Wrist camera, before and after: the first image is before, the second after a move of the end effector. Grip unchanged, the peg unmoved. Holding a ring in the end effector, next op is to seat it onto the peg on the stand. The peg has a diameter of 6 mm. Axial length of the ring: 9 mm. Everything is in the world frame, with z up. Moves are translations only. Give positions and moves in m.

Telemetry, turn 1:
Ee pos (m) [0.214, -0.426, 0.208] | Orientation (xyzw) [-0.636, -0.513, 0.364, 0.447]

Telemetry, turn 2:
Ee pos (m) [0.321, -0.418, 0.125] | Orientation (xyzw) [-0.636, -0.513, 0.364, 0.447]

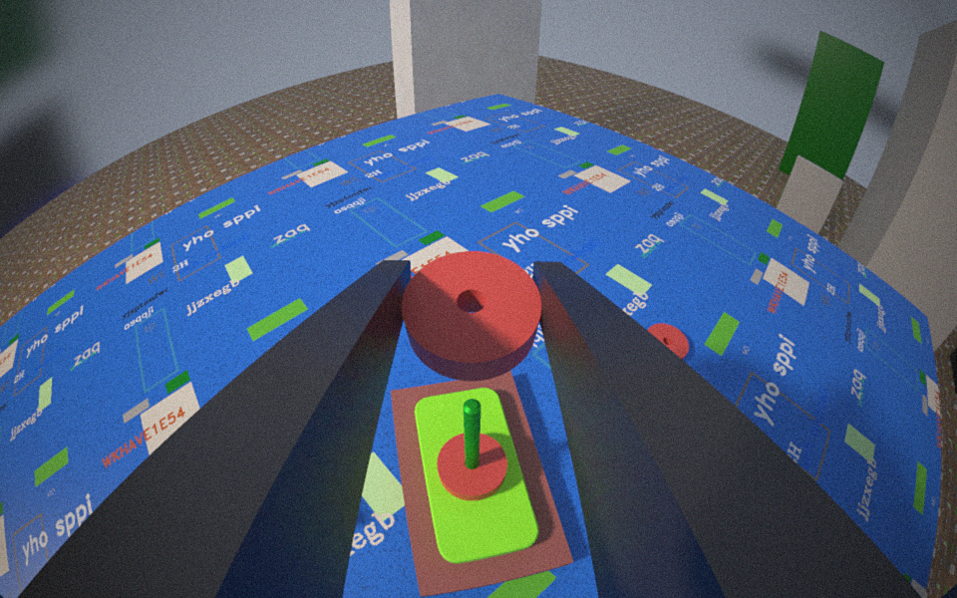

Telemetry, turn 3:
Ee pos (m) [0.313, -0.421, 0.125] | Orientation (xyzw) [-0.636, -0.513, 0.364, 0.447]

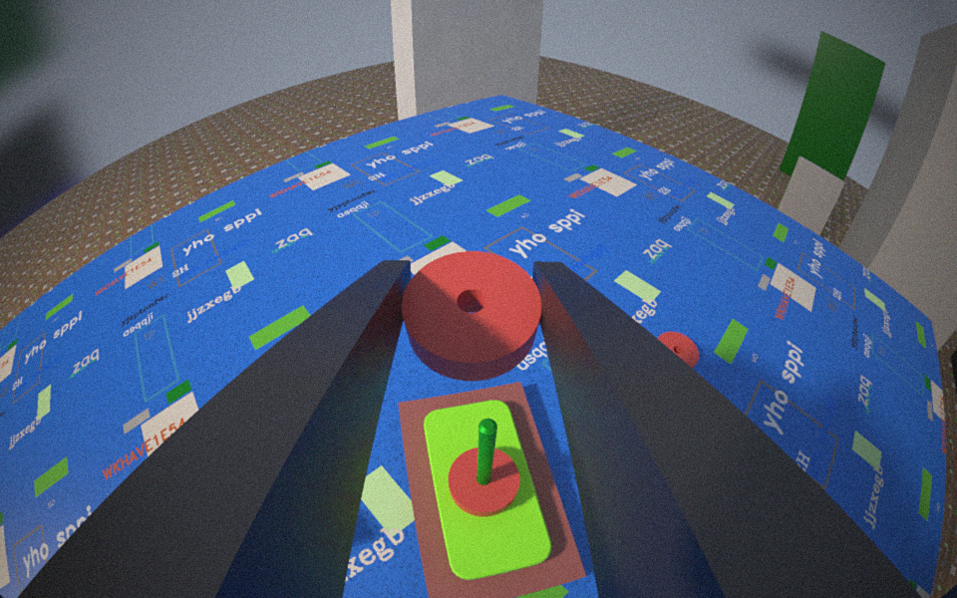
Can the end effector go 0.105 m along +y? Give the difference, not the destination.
[0.000, 0.105, 0.000]
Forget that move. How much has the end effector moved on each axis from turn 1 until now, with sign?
[0.099, 0.005, -0.083]
